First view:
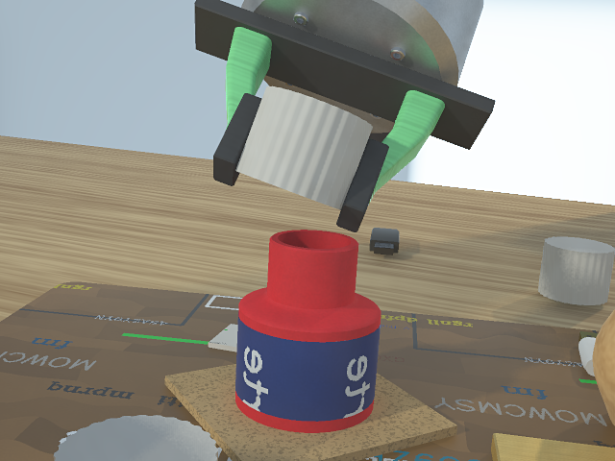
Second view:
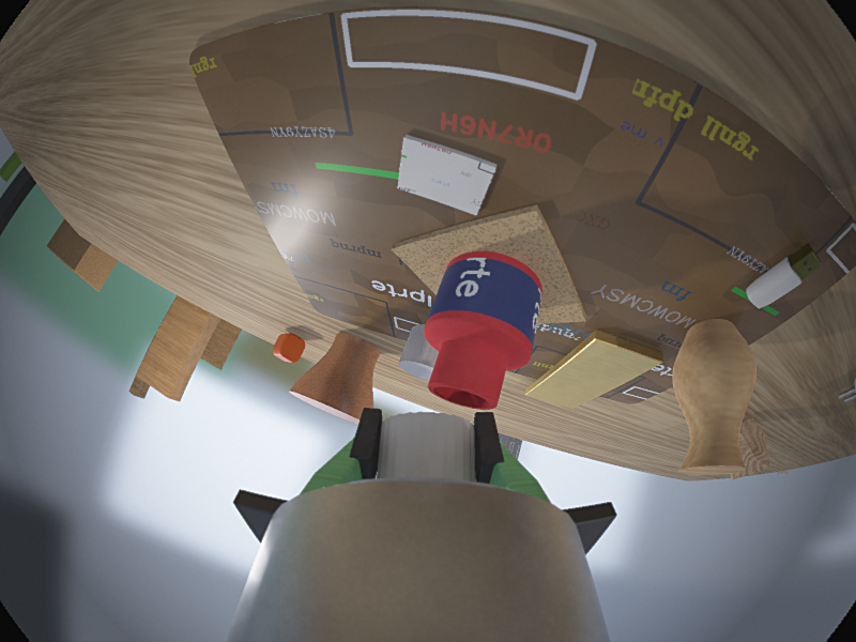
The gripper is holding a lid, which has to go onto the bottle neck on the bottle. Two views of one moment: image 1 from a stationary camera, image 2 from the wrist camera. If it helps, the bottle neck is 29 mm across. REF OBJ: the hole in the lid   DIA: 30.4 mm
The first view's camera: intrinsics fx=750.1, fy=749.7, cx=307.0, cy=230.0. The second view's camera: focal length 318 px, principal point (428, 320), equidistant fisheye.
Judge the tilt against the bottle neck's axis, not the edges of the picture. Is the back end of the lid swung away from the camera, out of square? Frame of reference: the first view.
Yes
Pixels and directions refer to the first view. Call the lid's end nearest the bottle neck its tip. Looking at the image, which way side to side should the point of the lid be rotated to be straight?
Right
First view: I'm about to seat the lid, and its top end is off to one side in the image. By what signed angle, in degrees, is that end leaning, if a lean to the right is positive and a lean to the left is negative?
17°
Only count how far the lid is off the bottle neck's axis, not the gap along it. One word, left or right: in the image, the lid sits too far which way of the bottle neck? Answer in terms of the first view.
left
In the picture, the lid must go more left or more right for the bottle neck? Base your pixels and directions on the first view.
More right
